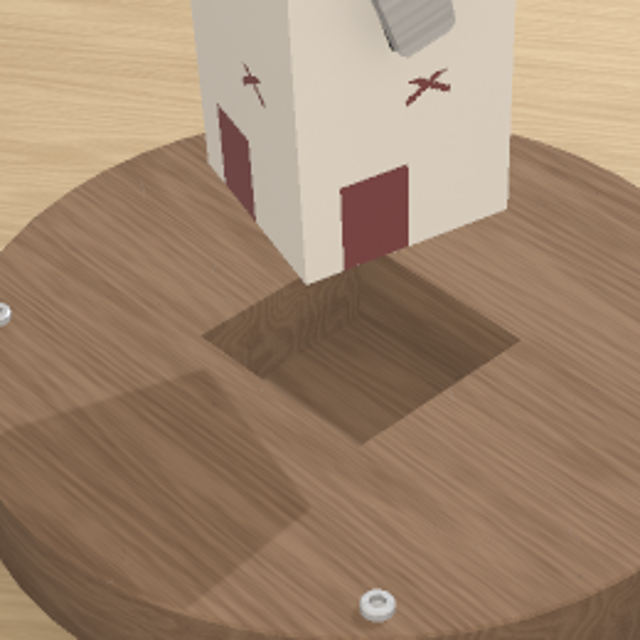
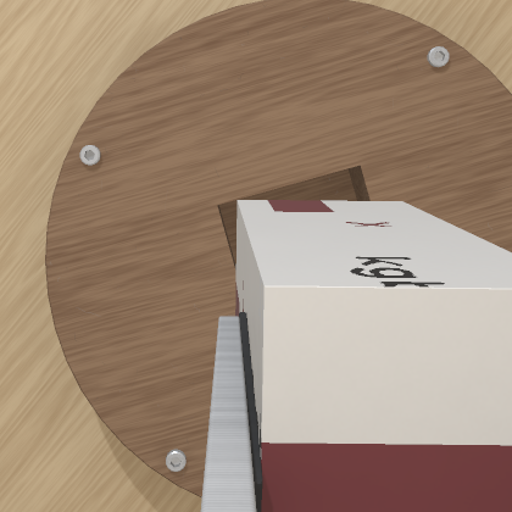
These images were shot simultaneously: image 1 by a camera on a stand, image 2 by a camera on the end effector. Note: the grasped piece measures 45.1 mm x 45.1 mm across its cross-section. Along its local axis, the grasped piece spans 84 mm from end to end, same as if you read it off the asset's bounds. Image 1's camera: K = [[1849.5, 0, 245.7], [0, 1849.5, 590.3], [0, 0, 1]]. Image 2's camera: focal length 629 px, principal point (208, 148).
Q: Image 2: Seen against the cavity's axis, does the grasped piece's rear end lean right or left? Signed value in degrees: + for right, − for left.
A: 1
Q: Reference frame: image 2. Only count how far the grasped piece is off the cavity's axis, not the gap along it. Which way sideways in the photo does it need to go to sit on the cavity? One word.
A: right
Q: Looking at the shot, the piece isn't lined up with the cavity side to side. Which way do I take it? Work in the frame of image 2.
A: Right
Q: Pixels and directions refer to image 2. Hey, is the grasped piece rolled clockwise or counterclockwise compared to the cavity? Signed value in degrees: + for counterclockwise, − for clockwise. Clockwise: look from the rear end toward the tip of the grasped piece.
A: -16
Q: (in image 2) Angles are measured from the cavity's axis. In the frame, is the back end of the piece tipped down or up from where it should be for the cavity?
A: down
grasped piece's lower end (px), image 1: (354, 186)
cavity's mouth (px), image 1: (360, 337)
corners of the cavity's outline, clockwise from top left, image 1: (200, 335), (361, 240), (521, 339), (358, 447)
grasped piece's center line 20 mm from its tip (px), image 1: (351, 103)
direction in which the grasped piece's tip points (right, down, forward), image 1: [0.08, 0.64, 0.76]
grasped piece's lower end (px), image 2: (318, 282)
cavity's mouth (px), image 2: (308, 256)
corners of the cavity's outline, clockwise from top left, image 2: (217, 205), (360, 165), (400, 308), (257, 347)
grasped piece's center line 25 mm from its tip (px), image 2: (336, 311)
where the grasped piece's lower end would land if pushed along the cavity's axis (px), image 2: (300, 258)
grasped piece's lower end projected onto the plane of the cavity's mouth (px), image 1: (351, 331)
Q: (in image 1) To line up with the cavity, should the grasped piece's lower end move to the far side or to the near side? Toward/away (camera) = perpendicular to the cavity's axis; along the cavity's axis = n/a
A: near side
